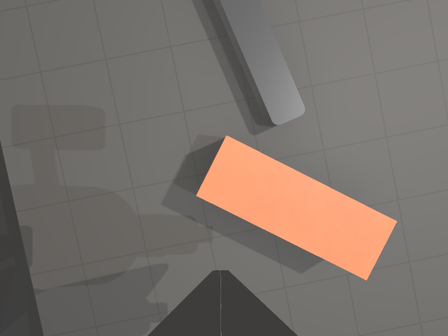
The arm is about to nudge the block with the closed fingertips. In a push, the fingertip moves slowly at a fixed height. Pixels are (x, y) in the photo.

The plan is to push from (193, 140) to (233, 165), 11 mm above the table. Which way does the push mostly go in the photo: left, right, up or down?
right

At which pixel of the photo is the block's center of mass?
(288, 201)

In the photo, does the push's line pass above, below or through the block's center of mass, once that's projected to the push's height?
Through it

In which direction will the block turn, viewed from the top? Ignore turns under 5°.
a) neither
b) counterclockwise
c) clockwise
a
